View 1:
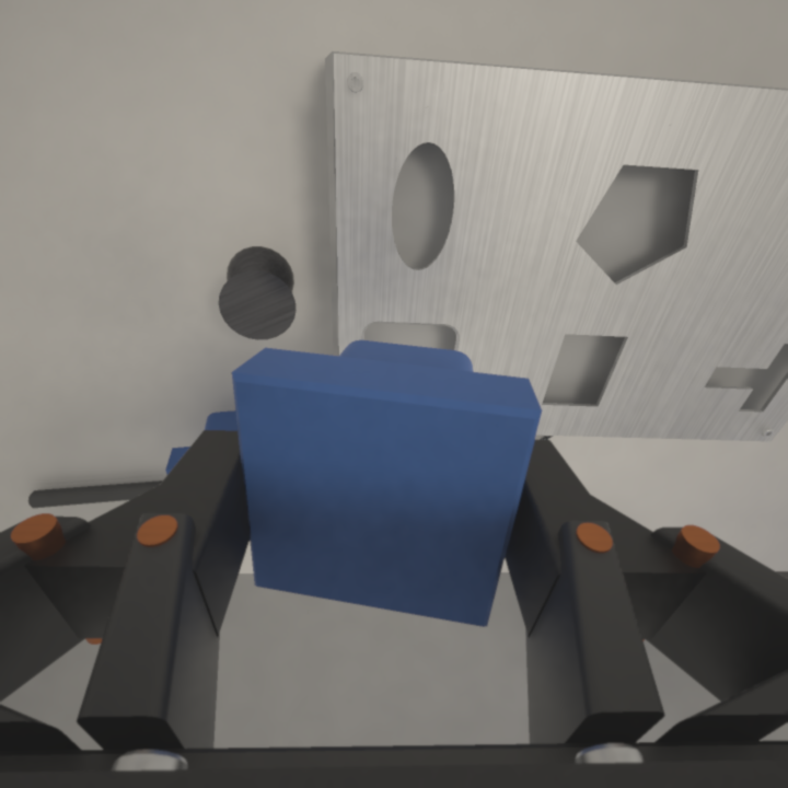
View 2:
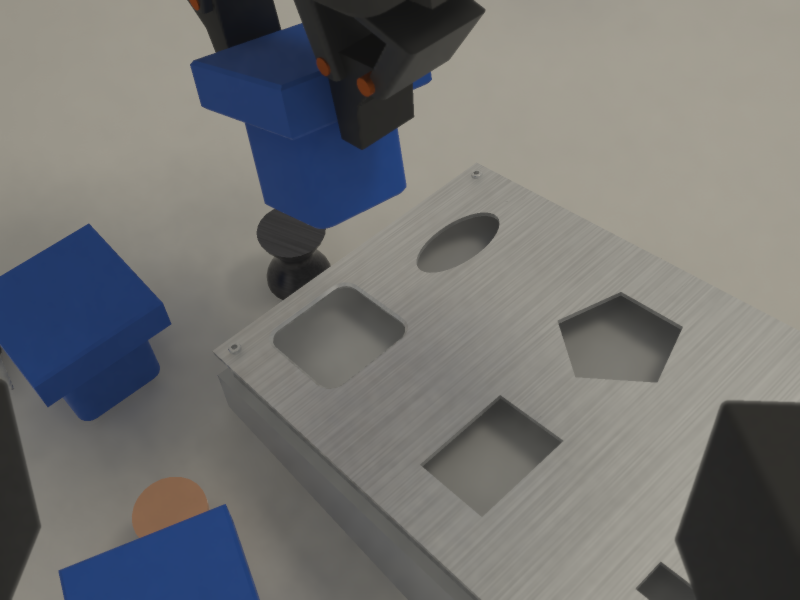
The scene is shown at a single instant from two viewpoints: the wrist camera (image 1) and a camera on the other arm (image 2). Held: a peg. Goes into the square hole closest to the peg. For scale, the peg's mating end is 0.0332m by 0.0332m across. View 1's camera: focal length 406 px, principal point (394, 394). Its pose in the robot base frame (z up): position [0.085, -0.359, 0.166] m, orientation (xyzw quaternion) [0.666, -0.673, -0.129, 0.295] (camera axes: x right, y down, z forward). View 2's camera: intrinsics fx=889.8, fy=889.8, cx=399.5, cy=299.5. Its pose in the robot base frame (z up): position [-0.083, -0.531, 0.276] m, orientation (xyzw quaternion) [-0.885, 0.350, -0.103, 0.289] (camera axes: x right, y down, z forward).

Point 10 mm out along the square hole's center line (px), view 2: (331, 311)
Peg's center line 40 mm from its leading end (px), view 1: (377, 499)
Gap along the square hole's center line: 44.2 mm
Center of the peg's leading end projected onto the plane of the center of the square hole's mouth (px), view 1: (397, 330)
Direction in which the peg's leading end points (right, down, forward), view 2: [0.15, 0.84, 0.52]
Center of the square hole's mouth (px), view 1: (408, 366)
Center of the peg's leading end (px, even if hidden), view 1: (403, 402)
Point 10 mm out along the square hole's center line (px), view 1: (409, 380)
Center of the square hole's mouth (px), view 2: (337, 332)
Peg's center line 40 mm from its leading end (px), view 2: (308, 63)
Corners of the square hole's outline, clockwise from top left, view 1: (364, 323), (459, 327), (446, 403), (362, 400)

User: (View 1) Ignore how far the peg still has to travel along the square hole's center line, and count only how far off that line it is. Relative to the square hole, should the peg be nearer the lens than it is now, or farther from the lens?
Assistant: Farther

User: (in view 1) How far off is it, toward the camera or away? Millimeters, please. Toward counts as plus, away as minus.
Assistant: +15.4 mm

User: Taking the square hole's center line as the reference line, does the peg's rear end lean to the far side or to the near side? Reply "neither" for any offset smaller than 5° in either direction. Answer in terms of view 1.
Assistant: Near side

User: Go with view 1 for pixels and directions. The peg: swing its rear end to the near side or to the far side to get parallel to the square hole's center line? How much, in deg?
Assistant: Far side, 11.2°

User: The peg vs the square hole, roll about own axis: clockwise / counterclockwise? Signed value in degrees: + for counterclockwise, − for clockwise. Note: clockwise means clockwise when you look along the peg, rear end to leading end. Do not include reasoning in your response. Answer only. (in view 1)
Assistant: 0.0
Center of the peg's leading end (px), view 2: (335, 196)

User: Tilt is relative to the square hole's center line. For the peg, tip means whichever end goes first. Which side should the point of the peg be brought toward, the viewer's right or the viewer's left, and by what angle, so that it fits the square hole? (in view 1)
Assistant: The viewer's left, 8.7°

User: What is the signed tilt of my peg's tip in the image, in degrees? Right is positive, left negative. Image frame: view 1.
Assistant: 8.7°
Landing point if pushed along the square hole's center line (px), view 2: (362, 299)

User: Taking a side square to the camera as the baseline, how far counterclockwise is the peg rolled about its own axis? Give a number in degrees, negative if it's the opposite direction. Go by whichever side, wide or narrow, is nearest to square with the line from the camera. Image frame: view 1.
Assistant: 9.2

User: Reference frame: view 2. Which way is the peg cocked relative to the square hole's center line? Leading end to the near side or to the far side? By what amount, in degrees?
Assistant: Near side, 13.7°
